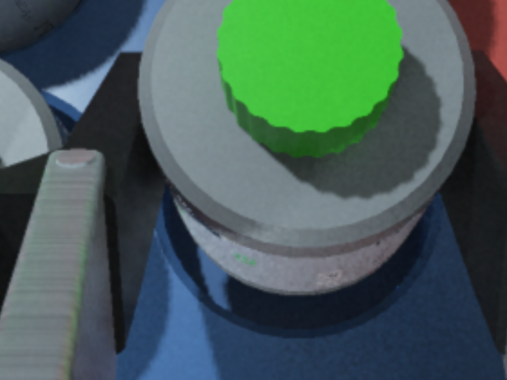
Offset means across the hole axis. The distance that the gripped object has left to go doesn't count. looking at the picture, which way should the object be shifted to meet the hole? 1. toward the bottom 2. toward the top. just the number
1
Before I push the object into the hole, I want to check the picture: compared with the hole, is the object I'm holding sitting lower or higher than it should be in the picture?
higher
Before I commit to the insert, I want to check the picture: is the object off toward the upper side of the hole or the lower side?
It's off toward the upper side in the picture.
